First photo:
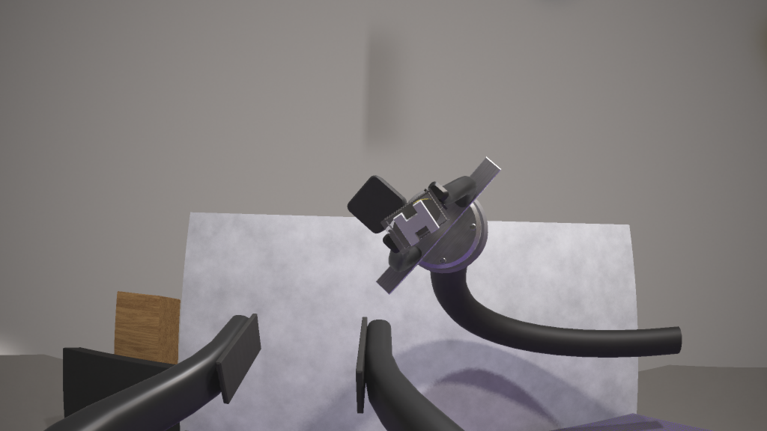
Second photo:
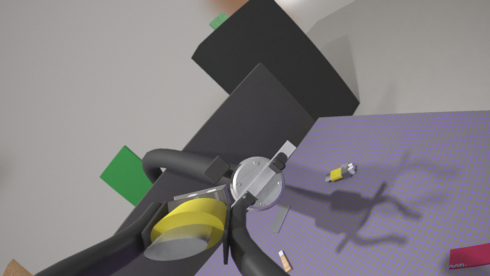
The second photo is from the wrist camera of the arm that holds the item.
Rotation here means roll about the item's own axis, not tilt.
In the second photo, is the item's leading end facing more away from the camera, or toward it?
Away
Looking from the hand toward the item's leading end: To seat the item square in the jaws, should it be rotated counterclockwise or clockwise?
Clockwise
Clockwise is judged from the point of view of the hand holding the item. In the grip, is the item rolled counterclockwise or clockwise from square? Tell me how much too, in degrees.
15° counterclockwise
